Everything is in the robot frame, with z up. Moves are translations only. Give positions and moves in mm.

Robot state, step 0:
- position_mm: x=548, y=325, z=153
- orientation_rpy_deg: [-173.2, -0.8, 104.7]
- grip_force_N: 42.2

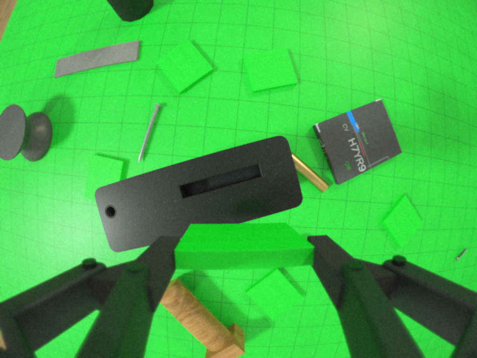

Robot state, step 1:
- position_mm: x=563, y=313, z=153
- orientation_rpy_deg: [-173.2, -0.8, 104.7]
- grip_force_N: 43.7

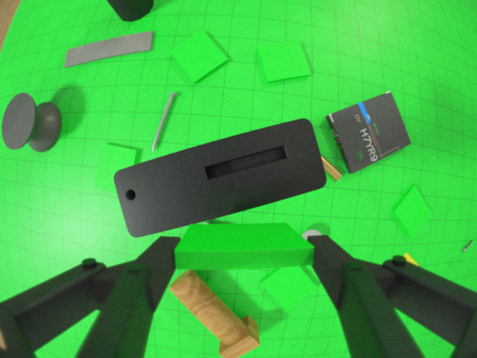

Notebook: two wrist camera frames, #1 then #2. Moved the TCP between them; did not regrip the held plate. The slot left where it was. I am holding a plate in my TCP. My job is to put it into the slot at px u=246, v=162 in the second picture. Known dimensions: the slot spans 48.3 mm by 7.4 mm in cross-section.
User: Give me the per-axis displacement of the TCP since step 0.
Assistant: x=15, y=-12, z=0
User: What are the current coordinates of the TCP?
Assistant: x=563, y=313, z=153
